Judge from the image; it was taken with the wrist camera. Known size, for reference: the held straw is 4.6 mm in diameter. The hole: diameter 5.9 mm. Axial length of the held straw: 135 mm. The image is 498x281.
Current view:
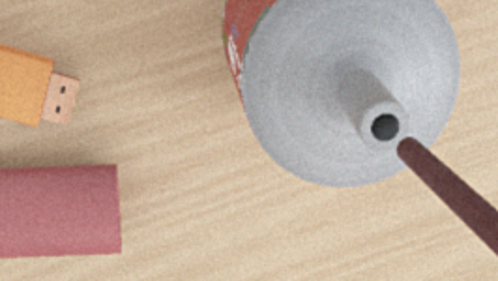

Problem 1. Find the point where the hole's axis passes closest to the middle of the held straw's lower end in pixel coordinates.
[407, 156]

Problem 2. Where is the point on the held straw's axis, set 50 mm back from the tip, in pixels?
[484, 220]

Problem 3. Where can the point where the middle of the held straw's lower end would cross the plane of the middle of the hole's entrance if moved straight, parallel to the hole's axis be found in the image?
[385, 120]

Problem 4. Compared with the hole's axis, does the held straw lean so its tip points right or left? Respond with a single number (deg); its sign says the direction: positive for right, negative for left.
0

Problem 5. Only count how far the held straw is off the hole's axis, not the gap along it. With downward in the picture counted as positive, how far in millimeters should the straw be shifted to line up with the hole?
+1 mm

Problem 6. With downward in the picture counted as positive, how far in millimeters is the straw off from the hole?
-1 mm

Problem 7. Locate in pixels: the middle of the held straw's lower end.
[408, 149]

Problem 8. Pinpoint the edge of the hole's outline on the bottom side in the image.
[384, 141]

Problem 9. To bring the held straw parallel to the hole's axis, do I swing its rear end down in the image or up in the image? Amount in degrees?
down, 4°

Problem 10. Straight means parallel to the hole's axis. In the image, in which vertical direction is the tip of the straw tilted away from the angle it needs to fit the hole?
Down

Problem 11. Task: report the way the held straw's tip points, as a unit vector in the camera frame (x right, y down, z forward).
[0.00, -0.39, 0.92]

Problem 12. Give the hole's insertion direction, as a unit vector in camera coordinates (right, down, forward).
[0.00, -0.44, 0.90]

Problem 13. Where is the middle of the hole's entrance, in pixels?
[385, 127]
